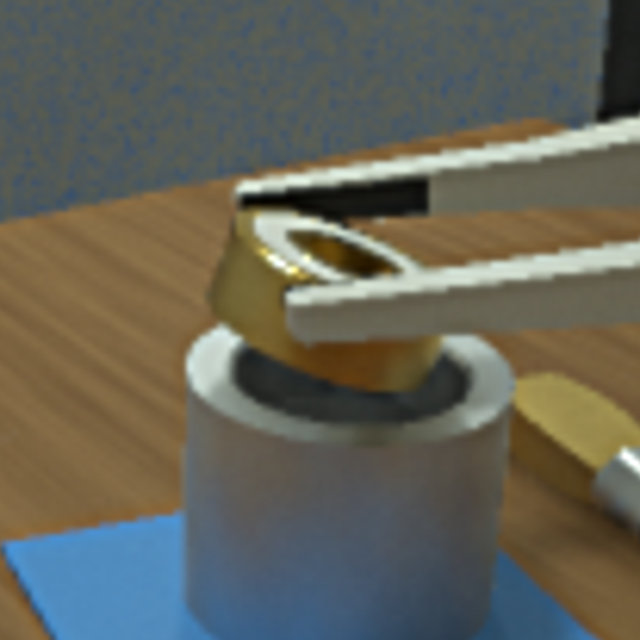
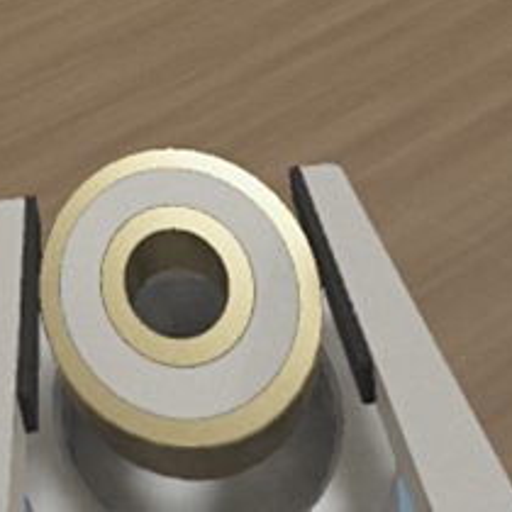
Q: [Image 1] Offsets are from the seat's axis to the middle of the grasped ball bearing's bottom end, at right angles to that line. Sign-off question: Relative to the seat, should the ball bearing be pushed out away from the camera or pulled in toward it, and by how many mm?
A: Out away from the camera, 1.4 mm

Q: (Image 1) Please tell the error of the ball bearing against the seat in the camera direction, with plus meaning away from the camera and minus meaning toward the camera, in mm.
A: -1.4 mm

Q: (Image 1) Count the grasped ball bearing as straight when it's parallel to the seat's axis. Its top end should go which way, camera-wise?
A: Toward the camera.

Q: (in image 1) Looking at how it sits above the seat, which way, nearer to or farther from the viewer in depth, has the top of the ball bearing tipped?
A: Away from the viewer

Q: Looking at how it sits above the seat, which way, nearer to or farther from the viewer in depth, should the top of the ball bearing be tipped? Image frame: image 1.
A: Toward the viewer

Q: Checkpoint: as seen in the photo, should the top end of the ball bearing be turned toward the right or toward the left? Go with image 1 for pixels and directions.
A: left

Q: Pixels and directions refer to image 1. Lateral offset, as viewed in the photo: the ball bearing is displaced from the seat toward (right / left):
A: Left

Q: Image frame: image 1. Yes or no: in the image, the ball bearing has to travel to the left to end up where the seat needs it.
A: No
